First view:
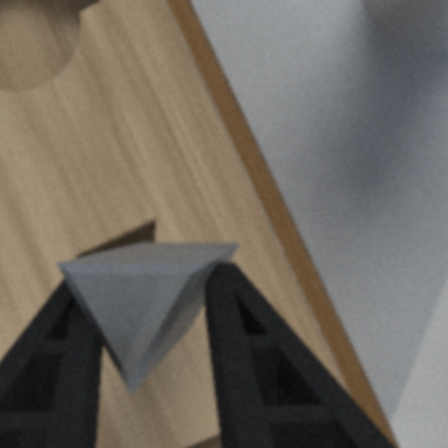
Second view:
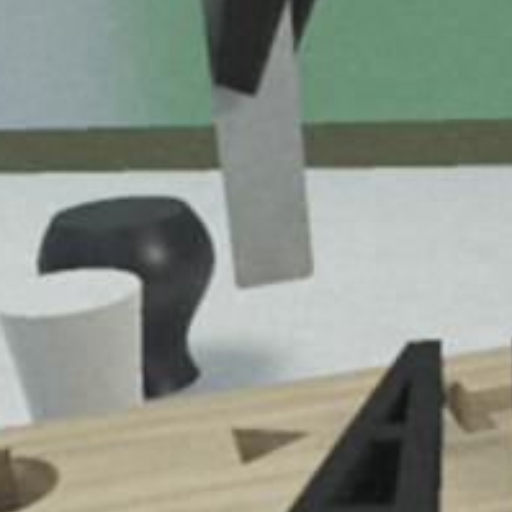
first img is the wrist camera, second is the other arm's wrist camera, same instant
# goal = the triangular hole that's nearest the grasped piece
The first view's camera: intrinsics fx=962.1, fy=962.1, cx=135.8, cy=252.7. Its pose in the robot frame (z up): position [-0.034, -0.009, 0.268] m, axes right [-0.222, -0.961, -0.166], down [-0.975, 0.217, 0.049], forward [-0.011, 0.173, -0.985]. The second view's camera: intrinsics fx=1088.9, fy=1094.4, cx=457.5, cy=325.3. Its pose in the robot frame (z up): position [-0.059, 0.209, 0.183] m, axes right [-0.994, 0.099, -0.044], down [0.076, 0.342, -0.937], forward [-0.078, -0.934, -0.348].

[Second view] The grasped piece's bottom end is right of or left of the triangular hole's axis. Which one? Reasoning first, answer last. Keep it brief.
Tip at [270, 279], triangular hole at [263, 440]
Gap along the axis ≈ 26.3 mm
Pushed straight in, it lands at [284, 406]
Its miss has a component of 24.6 px right
Scale that way ≈ 5.3 px/mm
Offset = 24.6 / 5.3 = 4.6 mm
Answer: right

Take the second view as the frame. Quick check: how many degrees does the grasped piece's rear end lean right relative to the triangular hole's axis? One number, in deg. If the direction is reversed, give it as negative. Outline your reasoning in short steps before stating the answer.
Tip at [270, 279]
30 mm back along its center line: [253, 120]
If it were straight, that would be at [253, 120]
The difference has a component of 0.0 px left
At about 5.63 px/mm, that's 0.0 / 5.63 = 0.0 mm
Its rear end leans asin(0.0 / 30) = 0° that way
Answer: 0

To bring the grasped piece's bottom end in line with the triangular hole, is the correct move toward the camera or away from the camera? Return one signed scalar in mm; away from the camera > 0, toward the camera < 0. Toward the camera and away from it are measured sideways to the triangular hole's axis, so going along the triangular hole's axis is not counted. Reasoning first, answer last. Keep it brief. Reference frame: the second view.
Tip at [270, 279], triangular hole at [263, 440]
Gap along the axis ≈ 26.3 mm
Pushed straight in, it lands at [284, 406]
Its miss has a component of 31.1 px away from the camera
Scale that way ≈ 2.19 px/mm
Offset = 31.1 / 2.19 = 14.2 mm
Answer: -14.2

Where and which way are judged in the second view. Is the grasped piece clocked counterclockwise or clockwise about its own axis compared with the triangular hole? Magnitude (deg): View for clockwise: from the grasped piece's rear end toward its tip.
clockwise, 25°

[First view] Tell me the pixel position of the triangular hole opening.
[126, 261]

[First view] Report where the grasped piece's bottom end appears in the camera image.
[191, 270]

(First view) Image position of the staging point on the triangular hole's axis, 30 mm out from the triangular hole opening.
[91, 272]

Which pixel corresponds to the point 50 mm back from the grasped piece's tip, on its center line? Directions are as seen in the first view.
[138, 303]

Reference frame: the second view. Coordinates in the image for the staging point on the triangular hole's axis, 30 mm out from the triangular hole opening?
[245, 285]

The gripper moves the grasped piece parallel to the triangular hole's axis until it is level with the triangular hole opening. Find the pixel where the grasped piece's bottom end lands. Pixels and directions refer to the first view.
[207, 260]

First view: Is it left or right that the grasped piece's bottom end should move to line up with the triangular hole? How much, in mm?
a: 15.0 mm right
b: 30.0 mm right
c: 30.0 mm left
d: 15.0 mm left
d

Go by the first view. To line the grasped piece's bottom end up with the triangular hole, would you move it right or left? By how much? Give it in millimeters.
left, 15.0 mm
